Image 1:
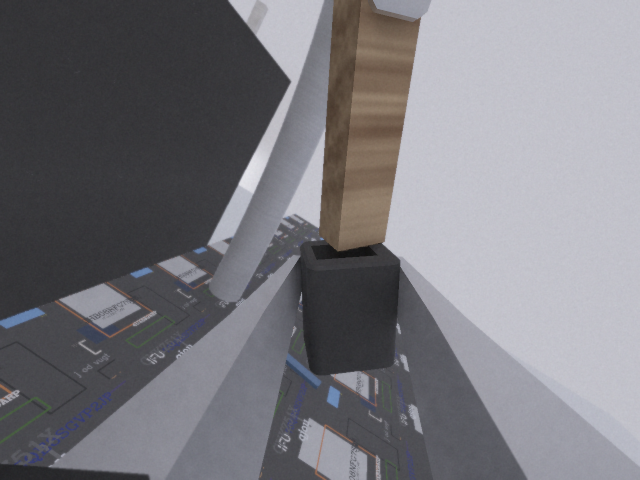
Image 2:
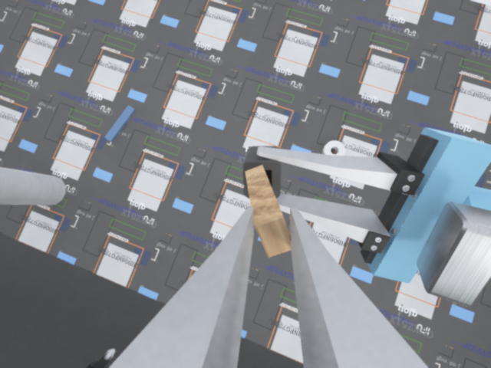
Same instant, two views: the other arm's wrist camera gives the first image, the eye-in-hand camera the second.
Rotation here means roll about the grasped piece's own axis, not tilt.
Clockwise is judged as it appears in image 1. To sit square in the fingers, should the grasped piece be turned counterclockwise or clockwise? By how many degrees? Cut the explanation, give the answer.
Clockwise, 20°
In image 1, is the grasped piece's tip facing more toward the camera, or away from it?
Away
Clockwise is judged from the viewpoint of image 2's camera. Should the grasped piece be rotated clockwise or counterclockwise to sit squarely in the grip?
Clockwise
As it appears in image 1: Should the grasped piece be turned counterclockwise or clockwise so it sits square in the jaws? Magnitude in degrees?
Clockwise, 20°
